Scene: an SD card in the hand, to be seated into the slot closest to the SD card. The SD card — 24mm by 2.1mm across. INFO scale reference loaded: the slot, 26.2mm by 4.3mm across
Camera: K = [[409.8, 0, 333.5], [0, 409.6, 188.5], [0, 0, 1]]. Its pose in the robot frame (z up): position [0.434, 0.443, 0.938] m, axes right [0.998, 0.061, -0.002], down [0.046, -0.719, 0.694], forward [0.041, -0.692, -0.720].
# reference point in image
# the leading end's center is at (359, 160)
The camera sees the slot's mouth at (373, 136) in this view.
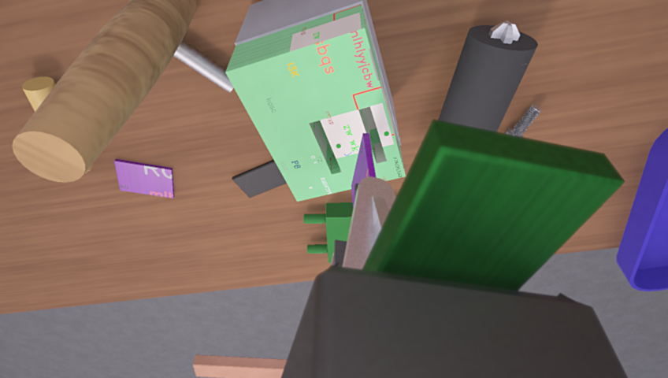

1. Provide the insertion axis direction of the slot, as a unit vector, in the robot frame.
[0.00, 0.00, -1.00]

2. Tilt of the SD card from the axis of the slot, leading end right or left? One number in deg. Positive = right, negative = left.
-2

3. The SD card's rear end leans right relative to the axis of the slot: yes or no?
Yes

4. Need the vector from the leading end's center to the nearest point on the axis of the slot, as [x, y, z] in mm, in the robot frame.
[5.7, 0.9, 0.0]

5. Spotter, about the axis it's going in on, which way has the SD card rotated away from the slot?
Clockwise

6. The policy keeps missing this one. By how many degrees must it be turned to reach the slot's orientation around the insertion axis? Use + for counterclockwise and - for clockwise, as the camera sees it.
26°

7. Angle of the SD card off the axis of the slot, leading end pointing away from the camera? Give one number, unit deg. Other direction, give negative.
0

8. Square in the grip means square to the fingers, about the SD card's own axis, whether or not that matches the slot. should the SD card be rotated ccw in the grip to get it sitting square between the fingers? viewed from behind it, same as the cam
no

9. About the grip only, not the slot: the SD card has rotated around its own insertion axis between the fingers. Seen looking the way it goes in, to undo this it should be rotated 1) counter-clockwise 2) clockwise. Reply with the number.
2
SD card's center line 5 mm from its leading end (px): (360, 170)
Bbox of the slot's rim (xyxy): [358, 106, 387, 163]
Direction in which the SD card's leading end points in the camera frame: [-0.04, -0.69, 0.73]
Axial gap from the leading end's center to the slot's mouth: 13 mm
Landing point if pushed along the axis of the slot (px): (357, 137)
